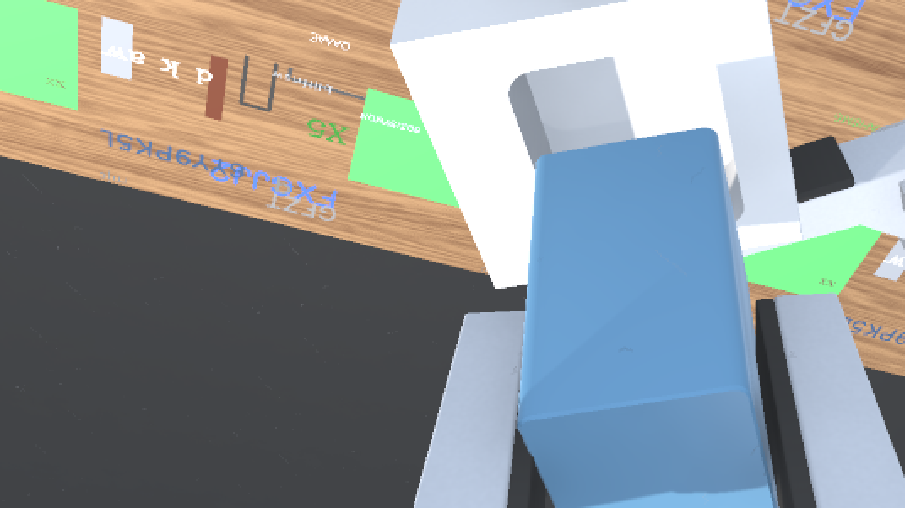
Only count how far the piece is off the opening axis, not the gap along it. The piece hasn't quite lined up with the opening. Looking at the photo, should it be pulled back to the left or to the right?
It should be pulled back to the left.

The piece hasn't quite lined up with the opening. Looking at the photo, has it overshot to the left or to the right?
It has overshot to the right.

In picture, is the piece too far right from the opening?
Yes

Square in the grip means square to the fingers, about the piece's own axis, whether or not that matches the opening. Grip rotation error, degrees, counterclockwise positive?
+9°

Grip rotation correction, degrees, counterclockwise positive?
-9°

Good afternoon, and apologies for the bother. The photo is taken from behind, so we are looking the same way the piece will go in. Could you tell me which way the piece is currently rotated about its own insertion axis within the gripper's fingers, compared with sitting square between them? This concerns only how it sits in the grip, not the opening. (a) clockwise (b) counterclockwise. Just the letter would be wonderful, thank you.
b
